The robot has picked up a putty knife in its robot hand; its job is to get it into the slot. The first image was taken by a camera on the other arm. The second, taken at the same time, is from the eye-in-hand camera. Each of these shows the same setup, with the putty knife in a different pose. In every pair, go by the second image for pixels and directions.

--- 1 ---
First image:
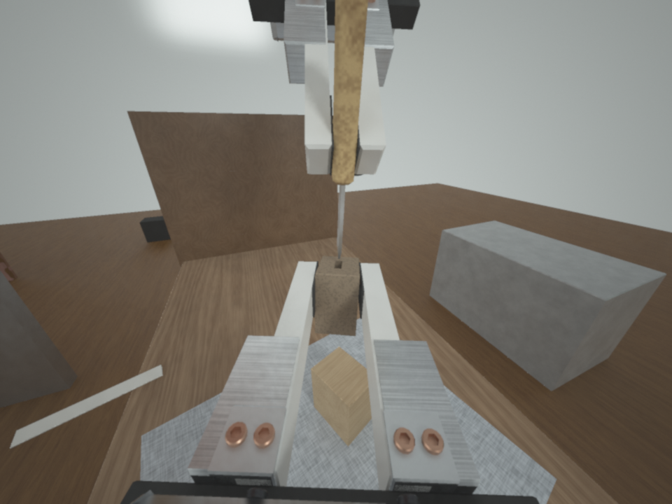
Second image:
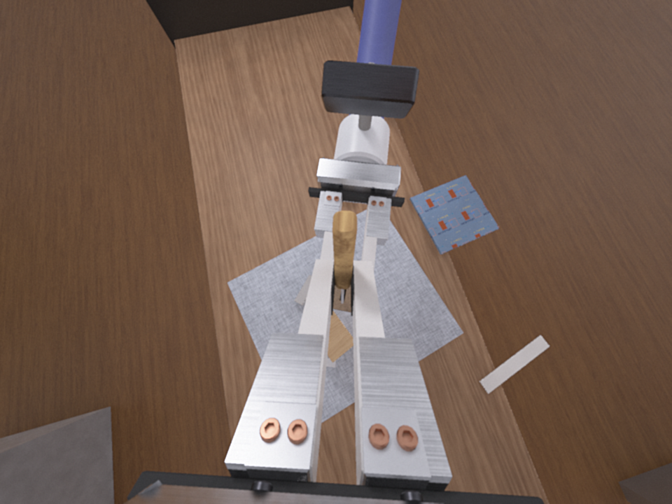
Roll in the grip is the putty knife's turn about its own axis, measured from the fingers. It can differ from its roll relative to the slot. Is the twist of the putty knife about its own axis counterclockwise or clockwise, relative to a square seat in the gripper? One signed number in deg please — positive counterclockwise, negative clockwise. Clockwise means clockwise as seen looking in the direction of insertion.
0
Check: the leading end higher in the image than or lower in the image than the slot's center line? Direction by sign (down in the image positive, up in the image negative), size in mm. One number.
5.3
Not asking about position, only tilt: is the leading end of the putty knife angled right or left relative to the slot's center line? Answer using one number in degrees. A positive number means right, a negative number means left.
-2
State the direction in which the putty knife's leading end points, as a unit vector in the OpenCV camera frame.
[0.02, 0.45, 0.89]

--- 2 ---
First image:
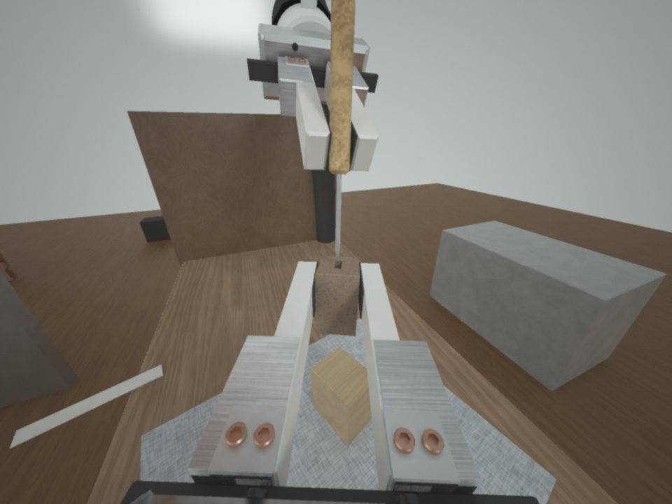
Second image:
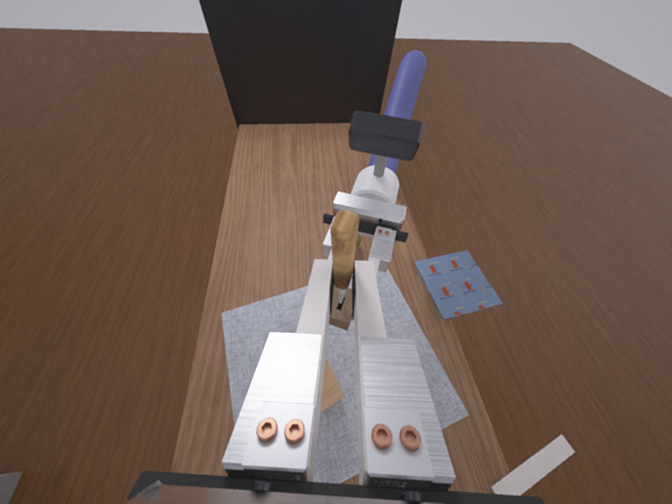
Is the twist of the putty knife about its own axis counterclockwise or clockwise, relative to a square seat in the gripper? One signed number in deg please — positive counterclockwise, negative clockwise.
-17
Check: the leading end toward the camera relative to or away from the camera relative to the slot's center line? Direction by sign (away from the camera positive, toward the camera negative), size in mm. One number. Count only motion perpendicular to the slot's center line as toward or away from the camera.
2.0
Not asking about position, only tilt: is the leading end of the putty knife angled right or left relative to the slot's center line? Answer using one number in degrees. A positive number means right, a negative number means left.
-1
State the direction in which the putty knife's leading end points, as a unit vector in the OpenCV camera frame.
[0.02, 0.45, 0.89]

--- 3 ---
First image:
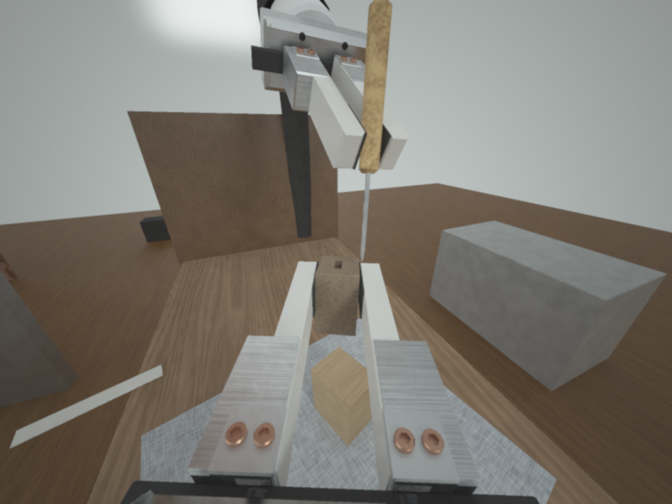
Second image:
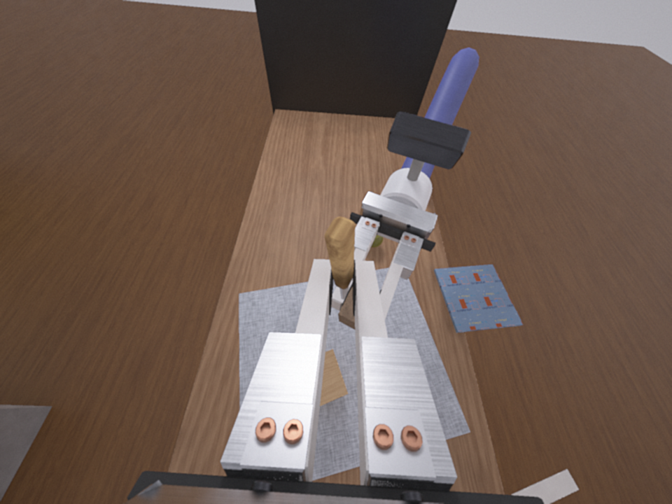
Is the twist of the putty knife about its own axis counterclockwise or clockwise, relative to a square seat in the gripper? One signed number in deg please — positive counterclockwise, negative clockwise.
-25
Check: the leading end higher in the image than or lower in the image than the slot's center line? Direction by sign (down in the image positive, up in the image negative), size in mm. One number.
-8.3
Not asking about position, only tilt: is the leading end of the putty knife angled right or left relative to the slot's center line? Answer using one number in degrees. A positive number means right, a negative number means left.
1
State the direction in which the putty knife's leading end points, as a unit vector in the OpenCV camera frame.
[0.05, 0.40, 0.92]

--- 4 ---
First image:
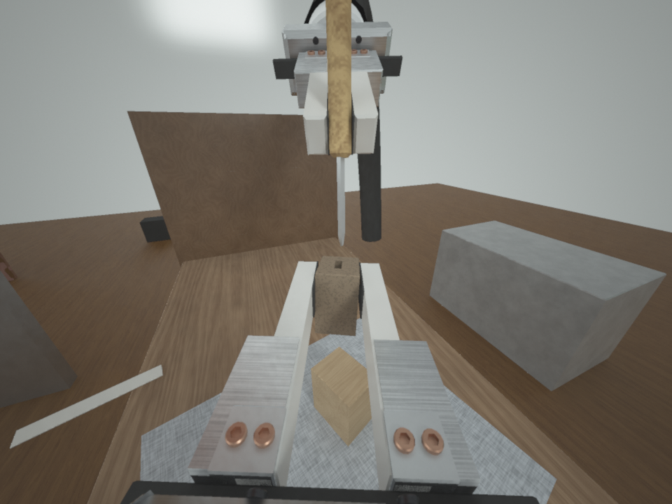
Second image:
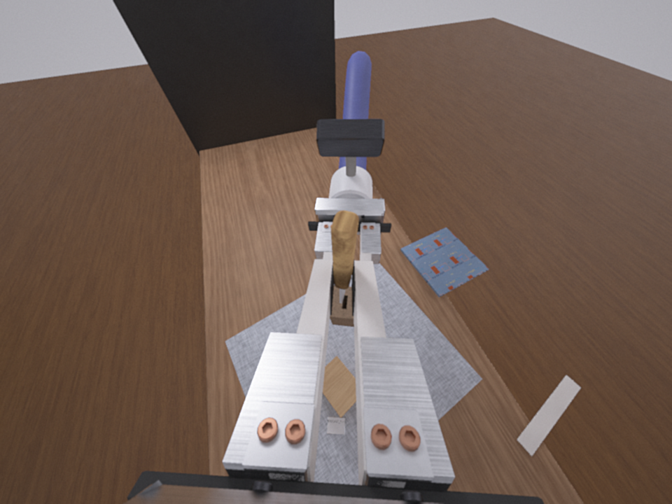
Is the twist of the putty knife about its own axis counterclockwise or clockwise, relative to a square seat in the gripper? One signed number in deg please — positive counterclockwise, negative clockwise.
-14
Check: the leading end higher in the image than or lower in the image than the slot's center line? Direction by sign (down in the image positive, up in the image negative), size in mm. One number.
1.2
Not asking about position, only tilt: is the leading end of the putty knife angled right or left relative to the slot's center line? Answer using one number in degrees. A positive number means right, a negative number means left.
-3
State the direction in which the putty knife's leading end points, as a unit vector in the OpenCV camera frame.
[0.02, 0.45, 0.89]

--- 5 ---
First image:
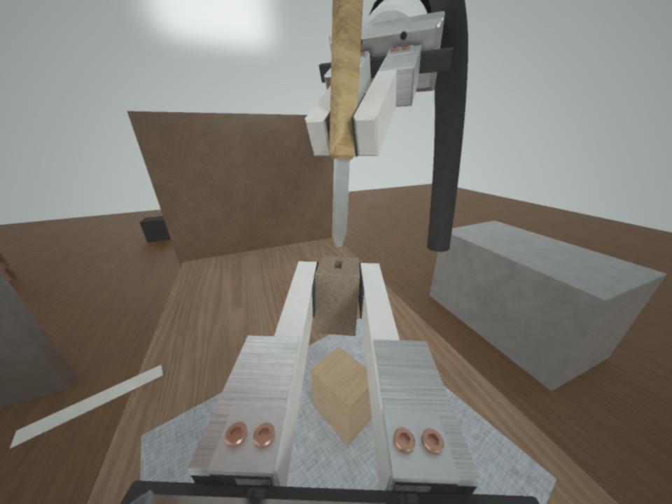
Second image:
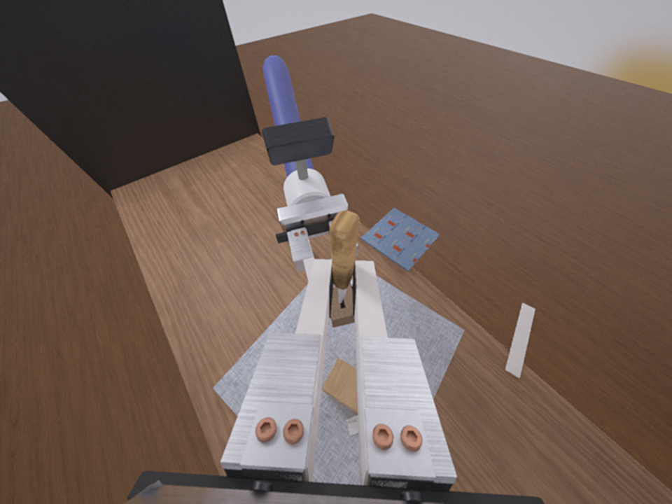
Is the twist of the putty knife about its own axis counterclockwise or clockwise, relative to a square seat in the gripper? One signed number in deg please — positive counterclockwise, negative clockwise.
-25
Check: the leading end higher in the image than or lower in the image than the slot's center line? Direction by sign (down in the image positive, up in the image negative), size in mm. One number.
1.5
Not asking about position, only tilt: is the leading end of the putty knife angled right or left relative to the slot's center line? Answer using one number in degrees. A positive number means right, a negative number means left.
0
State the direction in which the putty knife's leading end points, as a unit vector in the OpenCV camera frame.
[0.02, 0.45, 0.89]
